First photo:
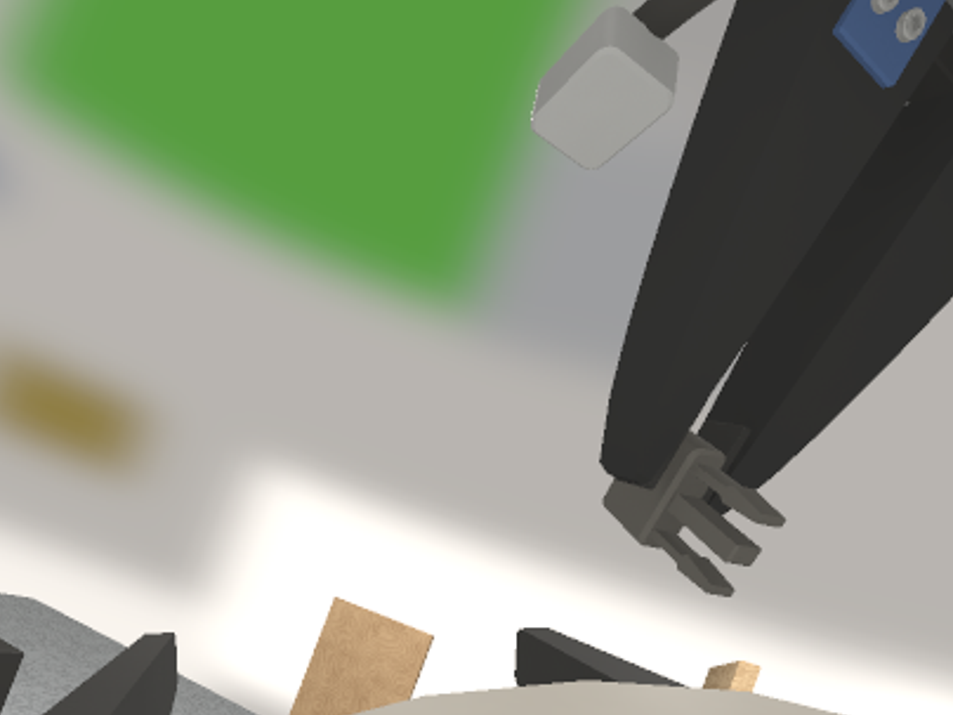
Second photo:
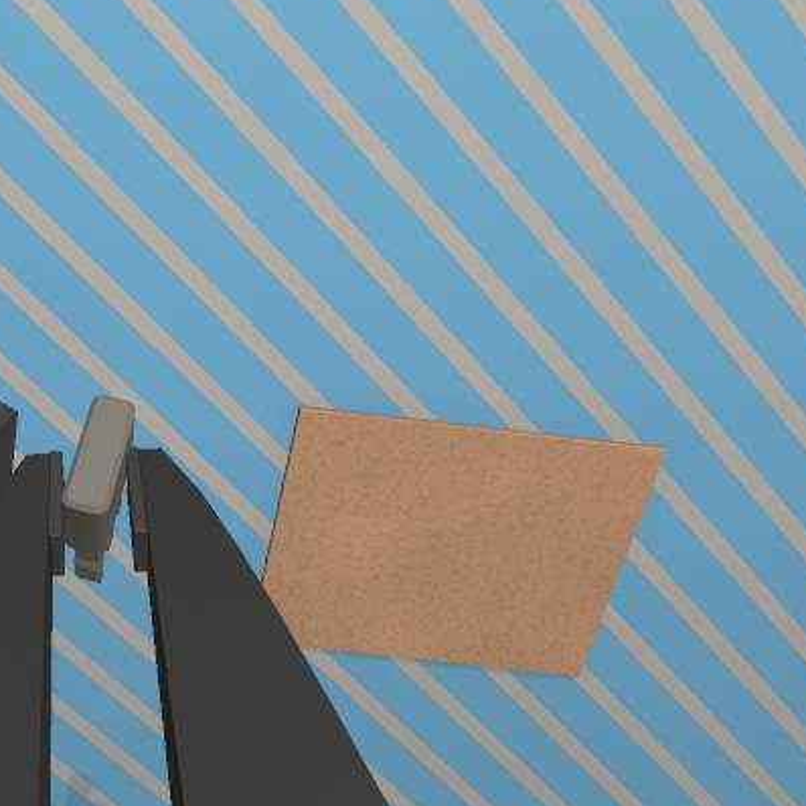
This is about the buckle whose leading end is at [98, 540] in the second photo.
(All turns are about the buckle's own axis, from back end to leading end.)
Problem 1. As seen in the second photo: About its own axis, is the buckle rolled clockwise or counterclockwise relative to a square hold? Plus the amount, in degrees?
Clockwise, 17 degrees

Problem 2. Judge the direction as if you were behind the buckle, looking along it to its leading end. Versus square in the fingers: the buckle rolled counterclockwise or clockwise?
Clockwise

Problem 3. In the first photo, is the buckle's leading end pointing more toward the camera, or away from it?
Toward
